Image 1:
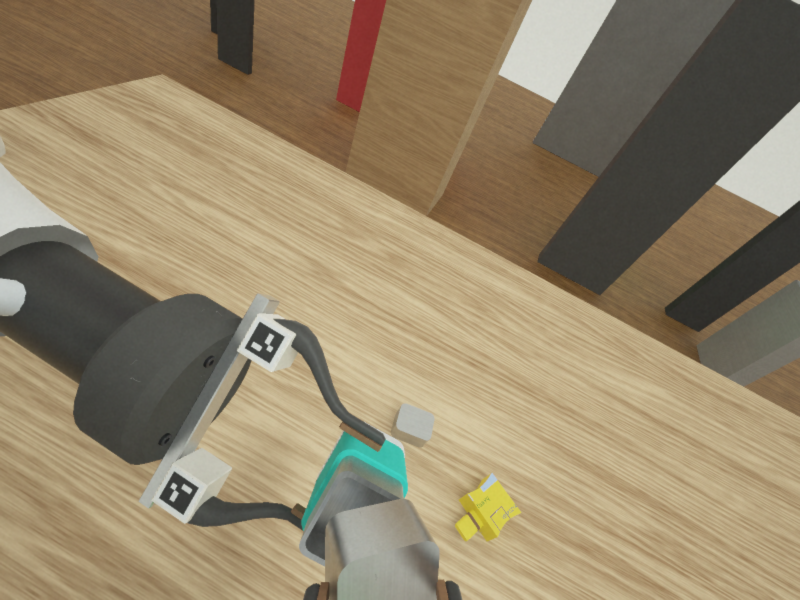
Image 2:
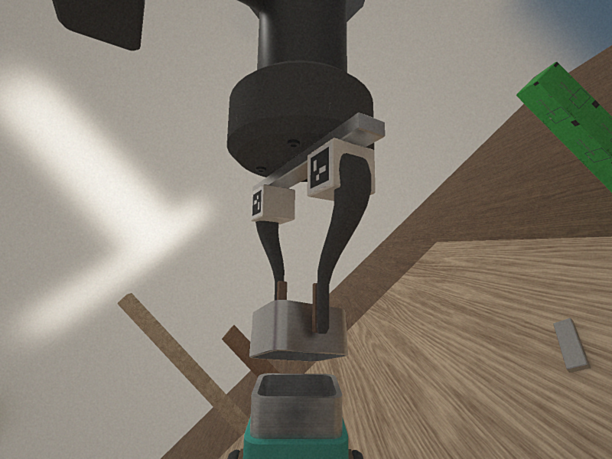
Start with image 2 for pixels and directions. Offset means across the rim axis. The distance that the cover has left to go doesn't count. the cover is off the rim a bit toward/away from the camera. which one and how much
away, 7.6 mm
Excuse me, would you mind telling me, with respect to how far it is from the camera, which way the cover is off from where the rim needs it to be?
Too far from the camera
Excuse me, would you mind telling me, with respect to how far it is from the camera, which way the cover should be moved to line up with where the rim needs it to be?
Nearer the camera
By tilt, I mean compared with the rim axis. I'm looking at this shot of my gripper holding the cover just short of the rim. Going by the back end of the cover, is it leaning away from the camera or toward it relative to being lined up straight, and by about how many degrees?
Away from the camera, 21°
